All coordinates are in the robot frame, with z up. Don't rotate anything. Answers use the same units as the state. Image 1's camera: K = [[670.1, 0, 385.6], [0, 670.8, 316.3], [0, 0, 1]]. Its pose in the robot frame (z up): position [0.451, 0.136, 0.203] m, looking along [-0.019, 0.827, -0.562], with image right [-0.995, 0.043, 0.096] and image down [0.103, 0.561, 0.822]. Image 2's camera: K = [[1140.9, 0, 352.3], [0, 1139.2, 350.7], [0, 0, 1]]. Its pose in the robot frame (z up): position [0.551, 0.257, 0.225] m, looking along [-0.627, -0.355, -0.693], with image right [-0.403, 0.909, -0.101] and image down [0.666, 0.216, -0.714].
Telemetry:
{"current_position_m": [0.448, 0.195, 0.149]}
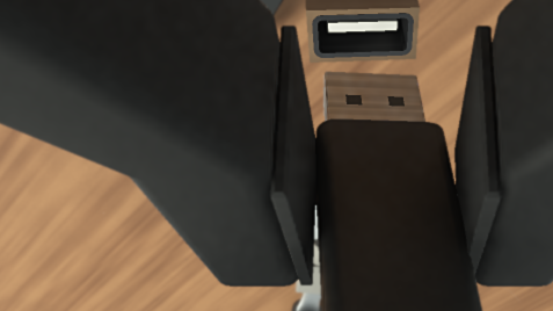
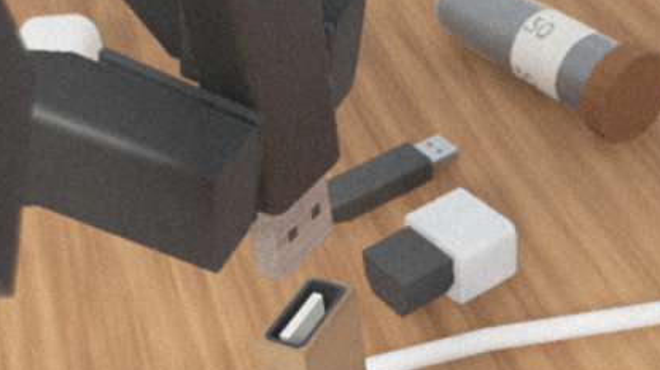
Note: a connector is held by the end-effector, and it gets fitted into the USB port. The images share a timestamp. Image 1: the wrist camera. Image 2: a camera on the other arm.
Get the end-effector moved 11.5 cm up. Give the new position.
[0.448, 0.195, 0.264]
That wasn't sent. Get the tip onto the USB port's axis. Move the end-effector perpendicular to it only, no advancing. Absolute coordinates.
[0.448, 0.195, 0.149]
